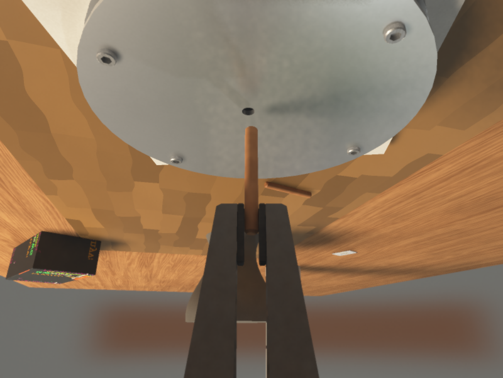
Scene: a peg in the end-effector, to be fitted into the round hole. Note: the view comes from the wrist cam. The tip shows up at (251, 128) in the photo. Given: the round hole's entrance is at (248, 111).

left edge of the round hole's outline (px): (241, 111)
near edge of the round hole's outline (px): (248, 107)
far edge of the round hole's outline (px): (248, 115)
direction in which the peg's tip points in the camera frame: [0.00, -0.90, 0.44]
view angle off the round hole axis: 54.9°
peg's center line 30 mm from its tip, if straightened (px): (251, 207)

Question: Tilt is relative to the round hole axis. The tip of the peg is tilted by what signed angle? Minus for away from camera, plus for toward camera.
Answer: -4.0°

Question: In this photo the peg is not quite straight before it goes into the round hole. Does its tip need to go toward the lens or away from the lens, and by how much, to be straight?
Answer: Toward the lens, 4.0°
